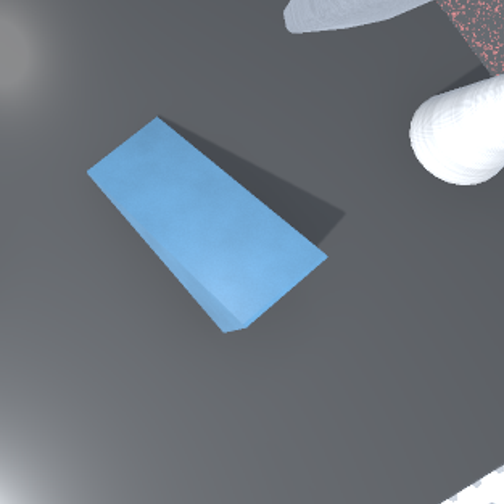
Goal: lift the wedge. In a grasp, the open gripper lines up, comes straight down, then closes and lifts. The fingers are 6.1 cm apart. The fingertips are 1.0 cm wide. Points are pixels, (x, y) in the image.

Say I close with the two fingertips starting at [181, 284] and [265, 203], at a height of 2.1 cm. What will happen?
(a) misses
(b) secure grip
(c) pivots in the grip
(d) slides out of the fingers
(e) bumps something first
b
